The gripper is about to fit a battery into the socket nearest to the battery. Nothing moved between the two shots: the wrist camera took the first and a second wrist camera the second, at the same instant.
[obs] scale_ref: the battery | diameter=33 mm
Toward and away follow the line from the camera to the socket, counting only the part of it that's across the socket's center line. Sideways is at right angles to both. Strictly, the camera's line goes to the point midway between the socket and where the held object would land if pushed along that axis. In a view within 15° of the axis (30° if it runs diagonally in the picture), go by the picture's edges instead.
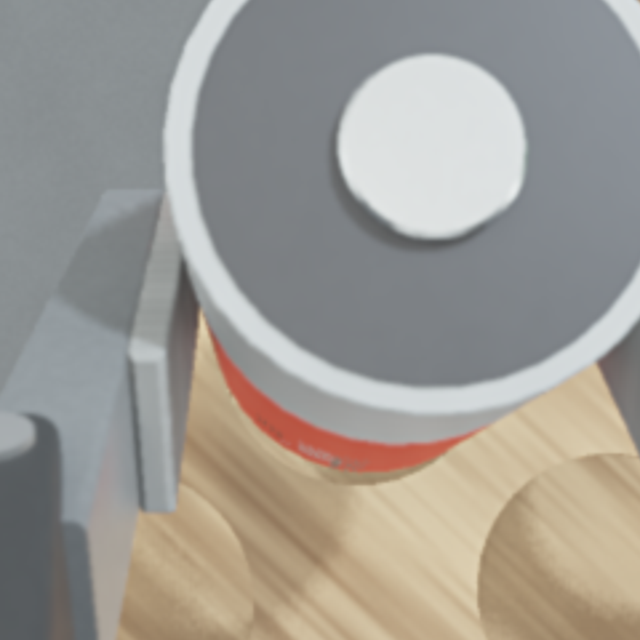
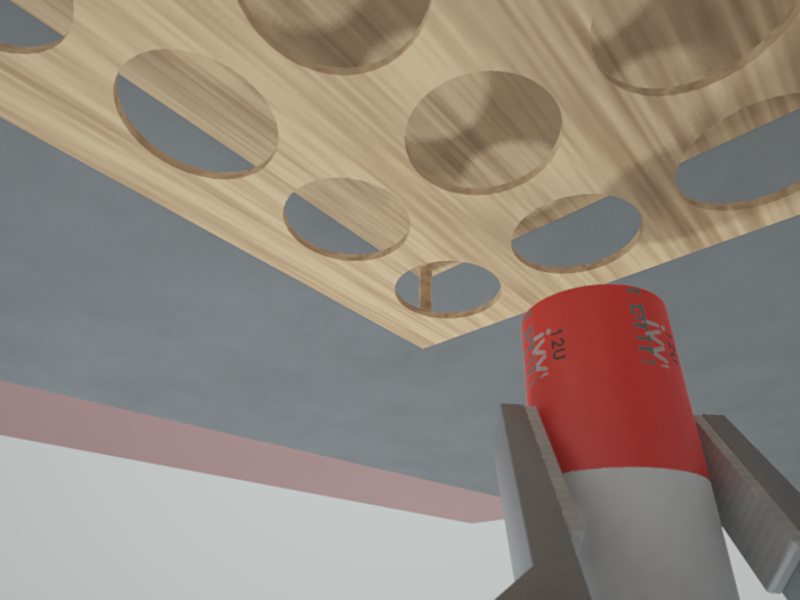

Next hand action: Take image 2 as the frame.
It's lined up and straight, so guide it straight in.
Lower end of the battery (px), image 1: [367, 317]
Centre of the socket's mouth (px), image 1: [358, 350]
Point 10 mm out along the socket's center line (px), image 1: [362, 337]
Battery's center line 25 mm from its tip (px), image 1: [386, 268]
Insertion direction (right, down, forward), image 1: [-0.06, 0.09, 0.99]
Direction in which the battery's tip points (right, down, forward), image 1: [-0.07, 0.09, 0.99]
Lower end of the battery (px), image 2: [590, 320]
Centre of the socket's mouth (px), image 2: [575, 237]
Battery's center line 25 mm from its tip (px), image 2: [607, 421]
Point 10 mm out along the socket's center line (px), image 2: [580, 268]
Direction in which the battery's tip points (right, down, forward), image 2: [0.05, -0.85, 0.52]
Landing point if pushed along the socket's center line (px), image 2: [576, 237]
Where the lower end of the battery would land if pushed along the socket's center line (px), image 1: [355, 351]
